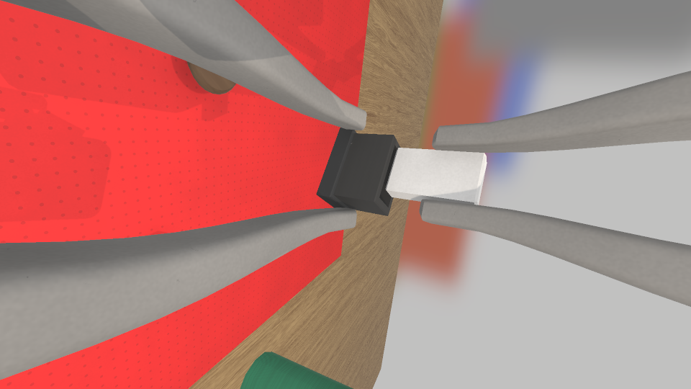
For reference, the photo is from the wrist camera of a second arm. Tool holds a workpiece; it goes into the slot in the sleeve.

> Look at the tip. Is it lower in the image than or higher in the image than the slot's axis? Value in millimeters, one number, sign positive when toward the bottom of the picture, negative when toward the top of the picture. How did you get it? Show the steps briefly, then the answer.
Tip at (393, 172), slot at (391, 176)
Gap along the axis ≈ 0.2 mm
Pushed straight in, it lands at (392, 172)
Its miss has a component of 4.5 px toward the top of the picture
Scale that way ≈ 2.64 px/mm
Offset = 4.5 / 2.64 = 1.7 mm
Answer: -1.7

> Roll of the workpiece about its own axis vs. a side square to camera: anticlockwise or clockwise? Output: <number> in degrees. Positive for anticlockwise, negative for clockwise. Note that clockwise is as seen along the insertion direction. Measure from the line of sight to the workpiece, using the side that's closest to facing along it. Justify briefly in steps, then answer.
Across its tip, its midline runs from (387, 191) to (398, 153)
Square to the camera, that would run from (390, 193) to (395, 151)
So it's rolled about 24° clockwise
Answer: -24

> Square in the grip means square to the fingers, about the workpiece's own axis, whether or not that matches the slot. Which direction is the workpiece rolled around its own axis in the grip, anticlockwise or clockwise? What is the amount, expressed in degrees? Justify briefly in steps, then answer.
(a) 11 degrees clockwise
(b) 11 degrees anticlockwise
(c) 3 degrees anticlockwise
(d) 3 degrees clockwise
Across its tip, its midline runs from (387, 191) to (398, 153)
Square in the fingers, that would run from (389, 192) to (397, 152)
So it's rolled about 11° clockwise
Answer: a

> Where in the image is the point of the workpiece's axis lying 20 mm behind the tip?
(447, 177)

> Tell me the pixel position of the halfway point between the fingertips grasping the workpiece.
(431, 175)

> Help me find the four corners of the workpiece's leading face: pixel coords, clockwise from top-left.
(396, 150), (400, 157), (389, 194), (385, 188)

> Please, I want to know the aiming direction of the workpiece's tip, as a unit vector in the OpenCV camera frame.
[-0.85, -0.14, 0.51]

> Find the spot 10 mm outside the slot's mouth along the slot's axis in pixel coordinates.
(417, 179)

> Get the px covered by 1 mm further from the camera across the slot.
1.0

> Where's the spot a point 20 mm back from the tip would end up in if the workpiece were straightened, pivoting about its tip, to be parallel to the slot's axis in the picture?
(447, 178)

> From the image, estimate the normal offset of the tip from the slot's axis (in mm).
1.9
